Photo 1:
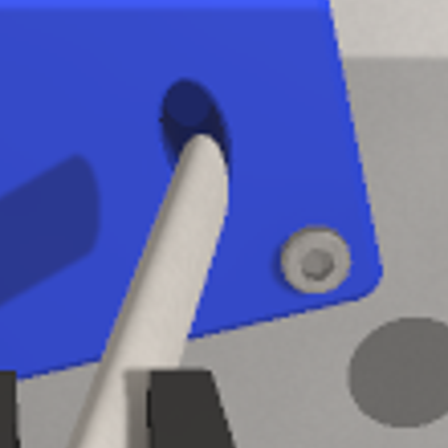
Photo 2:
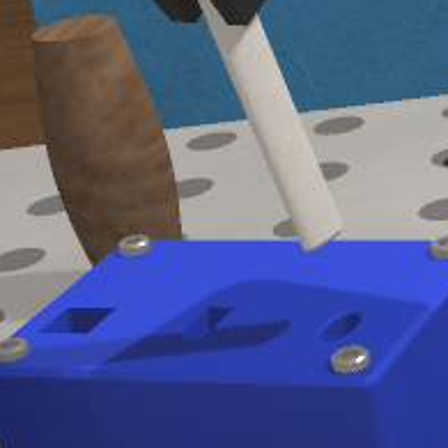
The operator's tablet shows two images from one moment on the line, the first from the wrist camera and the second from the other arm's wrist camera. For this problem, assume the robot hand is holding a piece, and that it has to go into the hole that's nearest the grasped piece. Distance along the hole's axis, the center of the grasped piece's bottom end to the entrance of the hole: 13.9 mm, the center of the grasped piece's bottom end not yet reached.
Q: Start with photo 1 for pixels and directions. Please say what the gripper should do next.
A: Swing the piece's rear end 11.9° right, pivoting on its tip. Roll it 14.1° counterclockwise, as seen from its rear end. Shift the piece 1 mm to the far side. Then push it straight in.
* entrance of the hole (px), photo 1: (194,142)
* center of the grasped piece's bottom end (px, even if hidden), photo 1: (202,188)
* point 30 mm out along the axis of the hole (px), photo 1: (221,289)
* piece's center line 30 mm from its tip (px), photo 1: (135,380)
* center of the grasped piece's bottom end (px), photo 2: (324,241)
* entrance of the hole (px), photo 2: (339,325)
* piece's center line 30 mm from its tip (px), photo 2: (247,53)
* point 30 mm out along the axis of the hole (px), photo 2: (299,143)
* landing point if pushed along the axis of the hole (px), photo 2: (342,322)
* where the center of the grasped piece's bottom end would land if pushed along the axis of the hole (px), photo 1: (191,128)
